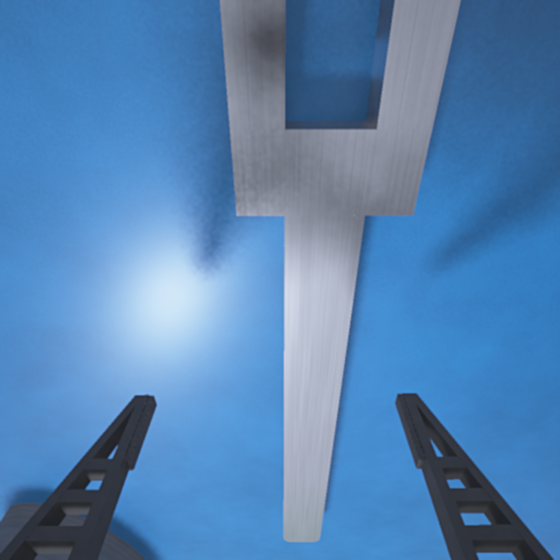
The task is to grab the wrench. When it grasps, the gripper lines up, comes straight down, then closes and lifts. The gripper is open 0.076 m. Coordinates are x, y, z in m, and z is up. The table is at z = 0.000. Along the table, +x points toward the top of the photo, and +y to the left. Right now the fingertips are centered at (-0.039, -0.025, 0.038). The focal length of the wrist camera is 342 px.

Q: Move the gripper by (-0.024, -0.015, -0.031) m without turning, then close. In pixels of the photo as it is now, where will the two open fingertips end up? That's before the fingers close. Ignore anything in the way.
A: (223, 376) and (399, 375)

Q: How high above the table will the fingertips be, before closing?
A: 0.007 m

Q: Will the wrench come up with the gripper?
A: Yes.

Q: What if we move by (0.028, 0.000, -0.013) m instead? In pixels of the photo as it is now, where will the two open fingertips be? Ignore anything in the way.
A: (151, 303) and (400, 301)

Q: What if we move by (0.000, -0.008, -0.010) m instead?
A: (189, 375) and (411, 373)
